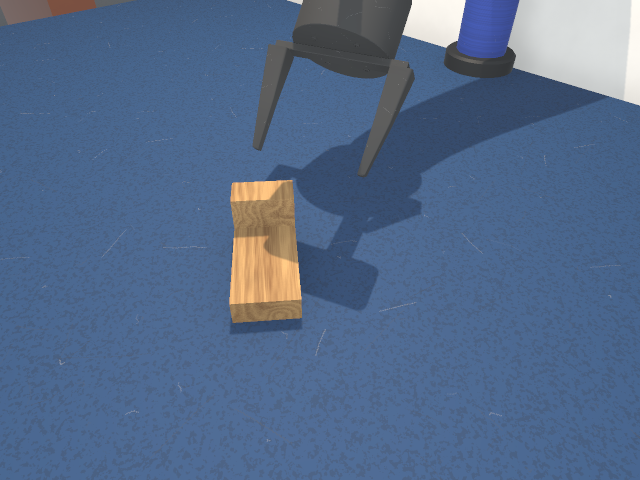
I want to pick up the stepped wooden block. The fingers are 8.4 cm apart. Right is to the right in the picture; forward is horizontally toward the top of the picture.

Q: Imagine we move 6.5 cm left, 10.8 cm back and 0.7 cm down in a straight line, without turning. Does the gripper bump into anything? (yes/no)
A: no
